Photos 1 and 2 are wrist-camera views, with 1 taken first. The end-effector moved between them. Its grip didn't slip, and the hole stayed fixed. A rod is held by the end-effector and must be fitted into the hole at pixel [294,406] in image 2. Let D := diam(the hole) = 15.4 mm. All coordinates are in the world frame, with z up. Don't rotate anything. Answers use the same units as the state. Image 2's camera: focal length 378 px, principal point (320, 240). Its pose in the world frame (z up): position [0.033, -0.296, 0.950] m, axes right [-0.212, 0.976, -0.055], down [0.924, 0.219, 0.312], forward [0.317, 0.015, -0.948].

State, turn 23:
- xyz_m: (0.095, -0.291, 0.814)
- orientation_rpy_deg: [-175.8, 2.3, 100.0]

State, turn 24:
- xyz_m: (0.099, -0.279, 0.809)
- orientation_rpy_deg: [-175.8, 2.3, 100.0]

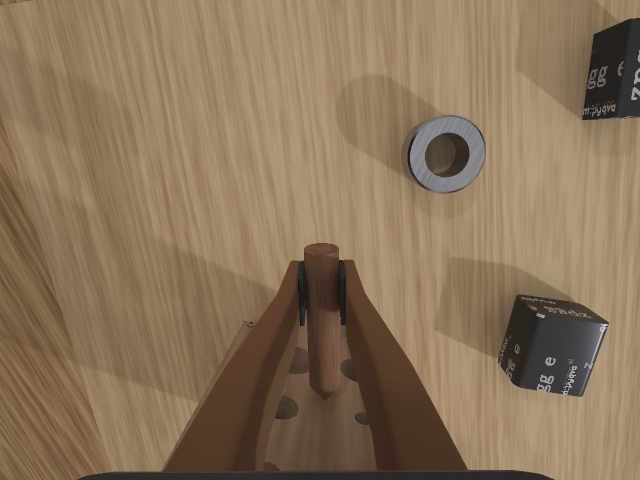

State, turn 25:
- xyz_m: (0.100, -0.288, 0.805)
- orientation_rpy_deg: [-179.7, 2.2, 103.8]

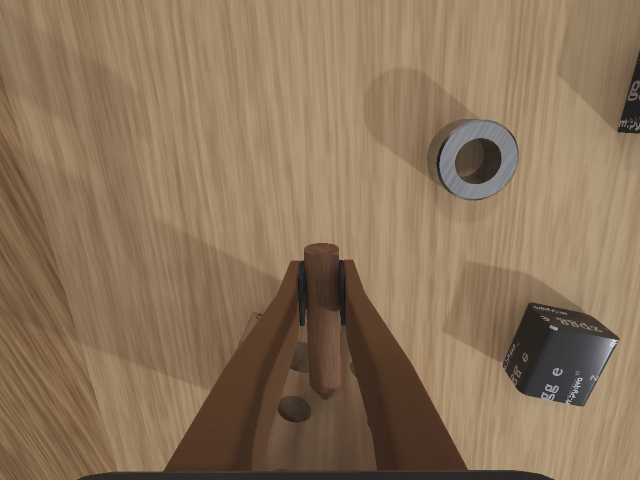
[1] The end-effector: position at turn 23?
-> (0.095, -0.291, 0.814)
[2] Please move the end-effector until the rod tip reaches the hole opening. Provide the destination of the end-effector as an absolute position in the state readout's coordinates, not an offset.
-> (0.101, -0.301, 0.813)
